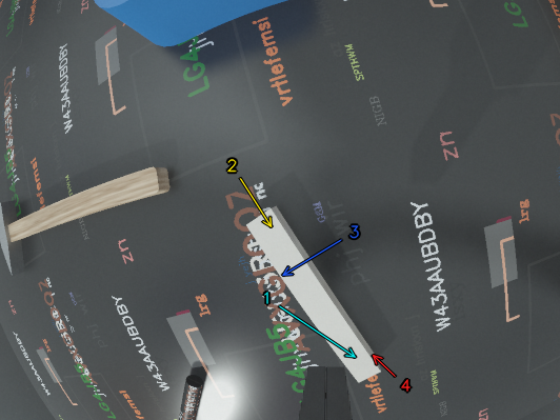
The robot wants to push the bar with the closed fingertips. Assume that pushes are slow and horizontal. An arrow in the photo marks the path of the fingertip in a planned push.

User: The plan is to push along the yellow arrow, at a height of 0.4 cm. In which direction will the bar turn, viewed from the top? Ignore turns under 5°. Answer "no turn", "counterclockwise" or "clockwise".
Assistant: no turn
